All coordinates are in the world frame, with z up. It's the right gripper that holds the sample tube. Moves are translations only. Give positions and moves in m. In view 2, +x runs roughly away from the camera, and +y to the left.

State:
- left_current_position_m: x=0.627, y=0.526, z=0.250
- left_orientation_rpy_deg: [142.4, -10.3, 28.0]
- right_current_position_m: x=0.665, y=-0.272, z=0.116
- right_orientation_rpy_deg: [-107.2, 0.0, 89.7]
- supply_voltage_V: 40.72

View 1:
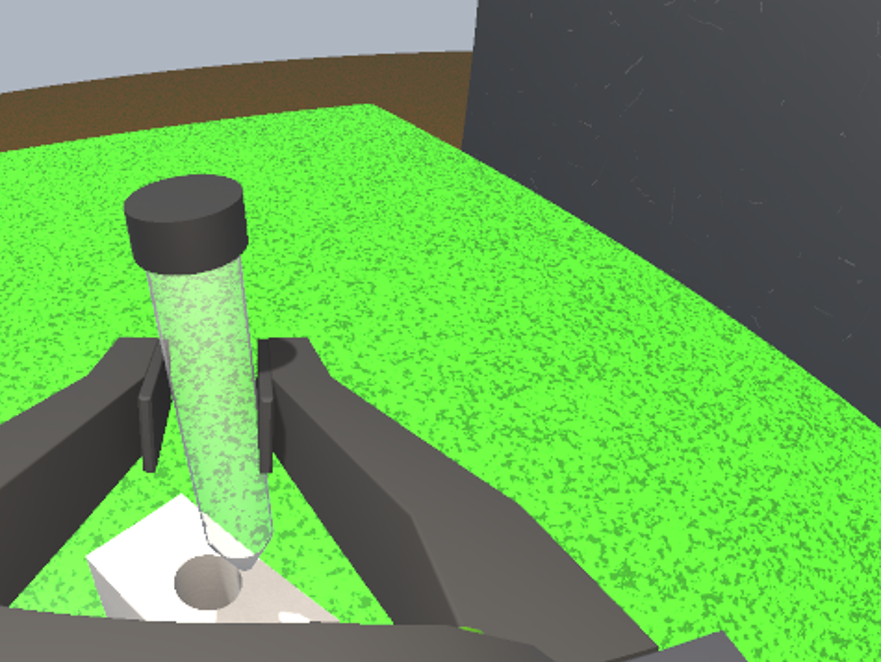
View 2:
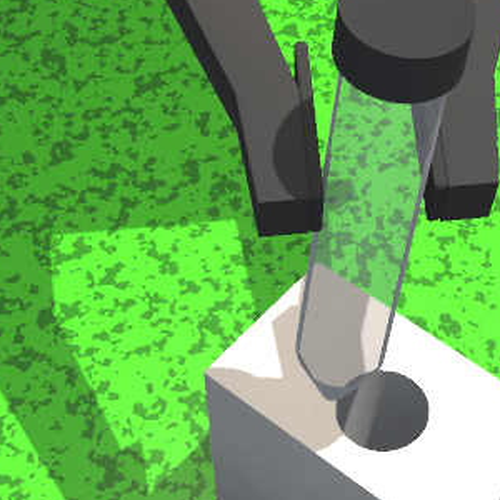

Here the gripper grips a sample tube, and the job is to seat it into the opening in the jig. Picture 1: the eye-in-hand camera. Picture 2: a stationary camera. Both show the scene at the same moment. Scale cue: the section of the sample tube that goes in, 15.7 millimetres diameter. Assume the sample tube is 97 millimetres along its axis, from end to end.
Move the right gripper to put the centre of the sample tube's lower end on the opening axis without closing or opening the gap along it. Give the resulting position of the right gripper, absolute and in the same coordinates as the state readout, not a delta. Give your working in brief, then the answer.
Now at x=0.665, y=-0.272, z=0.116
Move by x=0.000, y=-0.009, z=0.000
x: 0.665 + 0.000 = 0.665
y: -0.272 - 0.009 = -0.281
z: 0.116 + 0.000 = 0.116
Answer: x=0.665, y=-0.281, z=0.116
